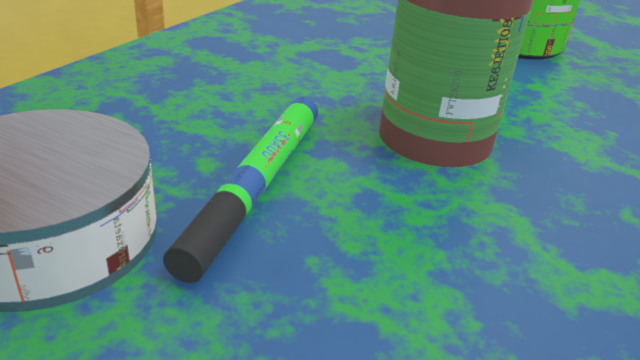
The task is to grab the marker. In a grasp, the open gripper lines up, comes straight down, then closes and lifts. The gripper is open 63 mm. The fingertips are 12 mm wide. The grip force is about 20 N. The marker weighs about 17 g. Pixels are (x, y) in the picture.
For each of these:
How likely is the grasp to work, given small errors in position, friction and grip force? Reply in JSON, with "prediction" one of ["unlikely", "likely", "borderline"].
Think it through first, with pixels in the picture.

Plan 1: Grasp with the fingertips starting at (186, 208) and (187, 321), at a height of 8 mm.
Way in: clear.
The fingers overlap it by 8 mm from their tips.
They meet a corner or a slope.
That's too steep for friction to hold.
Answer: {"prediction": "unlikely"}
